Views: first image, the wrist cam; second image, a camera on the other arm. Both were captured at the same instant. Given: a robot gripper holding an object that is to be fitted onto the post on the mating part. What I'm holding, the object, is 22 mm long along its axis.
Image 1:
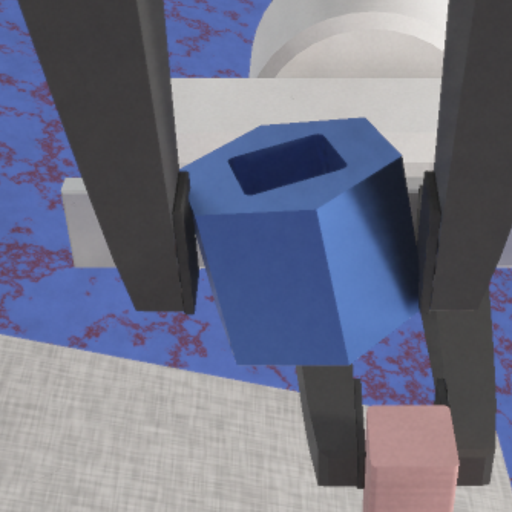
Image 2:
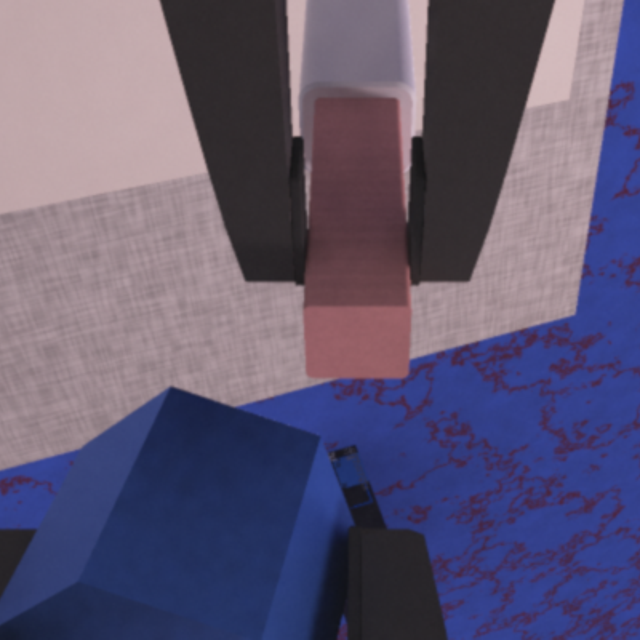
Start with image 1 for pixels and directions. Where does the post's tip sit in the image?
[411, 435]
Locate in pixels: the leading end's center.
[318, 309]
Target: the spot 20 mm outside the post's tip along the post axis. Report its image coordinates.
[420, 329]
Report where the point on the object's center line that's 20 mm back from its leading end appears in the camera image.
[288, 178]
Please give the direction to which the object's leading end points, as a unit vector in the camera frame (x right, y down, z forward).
[0.18, 0.85, 0.49]
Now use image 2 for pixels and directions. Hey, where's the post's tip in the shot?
[357, 343]
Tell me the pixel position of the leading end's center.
[222, 490]
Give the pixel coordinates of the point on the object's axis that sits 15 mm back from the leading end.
[174, 618]
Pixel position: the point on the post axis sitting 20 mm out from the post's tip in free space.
[357, 483]
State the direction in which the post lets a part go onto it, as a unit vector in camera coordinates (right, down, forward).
[0.00, -0.66, 0.75]
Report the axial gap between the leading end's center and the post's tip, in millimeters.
22.1 mm
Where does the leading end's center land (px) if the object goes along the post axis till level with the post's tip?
[240, 332]
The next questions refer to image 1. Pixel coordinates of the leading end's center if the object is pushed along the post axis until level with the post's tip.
[317, 426]
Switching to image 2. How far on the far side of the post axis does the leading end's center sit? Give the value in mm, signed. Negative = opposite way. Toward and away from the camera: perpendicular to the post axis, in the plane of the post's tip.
-0.8
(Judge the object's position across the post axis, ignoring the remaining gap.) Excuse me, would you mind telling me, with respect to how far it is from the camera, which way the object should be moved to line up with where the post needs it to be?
Farther from the camera
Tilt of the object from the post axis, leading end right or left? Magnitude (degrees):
Right, 11°
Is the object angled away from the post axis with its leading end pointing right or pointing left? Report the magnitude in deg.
Right, 11°
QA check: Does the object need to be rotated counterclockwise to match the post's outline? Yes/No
No
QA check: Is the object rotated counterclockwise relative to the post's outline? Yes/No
Yes
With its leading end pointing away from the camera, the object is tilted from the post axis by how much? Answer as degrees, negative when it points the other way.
4
